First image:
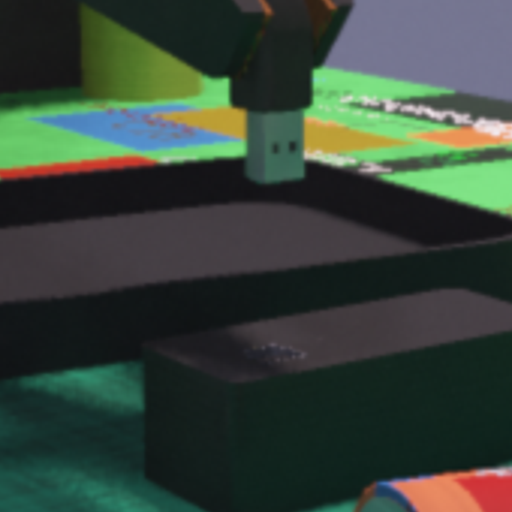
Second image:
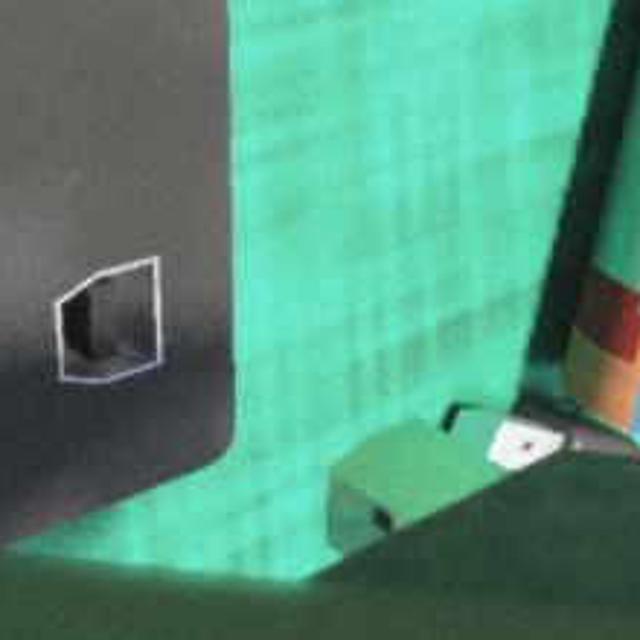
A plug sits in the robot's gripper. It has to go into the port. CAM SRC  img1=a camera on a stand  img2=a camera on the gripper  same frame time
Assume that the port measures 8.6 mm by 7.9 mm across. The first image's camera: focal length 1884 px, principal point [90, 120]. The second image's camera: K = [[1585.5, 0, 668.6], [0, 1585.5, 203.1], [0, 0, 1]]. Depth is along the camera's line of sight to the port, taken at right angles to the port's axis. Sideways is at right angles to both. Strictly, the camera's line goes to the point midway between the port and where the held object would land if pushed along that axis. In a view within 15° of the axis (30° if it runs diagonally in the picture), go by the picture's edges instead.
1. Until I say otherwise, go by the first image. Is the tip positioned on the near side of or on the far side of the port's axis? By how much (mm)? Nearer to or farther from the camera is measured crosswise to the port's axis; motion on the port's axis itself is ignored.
Near side, 0.1 mm
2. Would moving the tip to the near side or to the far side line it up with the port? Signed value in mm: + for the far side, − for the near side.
0.1
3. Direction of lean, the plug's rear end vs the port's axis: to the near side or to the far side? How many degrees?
Near side, 0.5 degrees
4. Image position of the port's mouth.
[271, 353]
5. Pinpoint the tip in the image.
[271, 177]
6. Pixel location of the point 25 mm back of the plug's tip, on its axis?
[270, 30]
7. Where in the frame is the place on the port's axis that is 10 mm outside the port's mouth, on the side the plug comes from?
[271, 296]
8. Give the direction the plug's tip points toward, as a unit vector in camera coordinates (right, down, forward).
[0.02, 0.99, 0.16]
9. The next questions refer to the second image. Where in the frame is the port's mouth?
[109, 325]
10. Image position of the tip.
[369, 485]
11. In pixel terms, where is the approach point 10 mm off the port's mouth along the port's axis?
[185, 372]
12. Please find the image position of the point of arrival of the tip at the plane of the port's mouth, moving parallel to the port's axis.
[111, 325]
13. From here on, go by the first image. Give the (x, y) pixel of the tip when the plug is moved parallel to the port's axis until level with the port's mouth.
[272, 354]
